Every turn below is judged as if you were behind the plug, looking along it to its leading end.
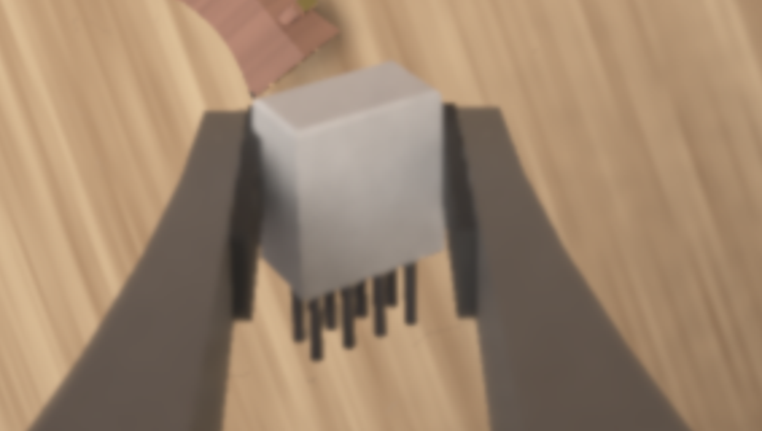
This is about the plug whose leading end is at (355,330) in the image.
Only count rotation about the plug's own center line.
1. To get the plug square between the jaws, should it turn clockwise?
Yes
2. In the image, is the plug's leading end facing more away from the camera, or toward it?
Away
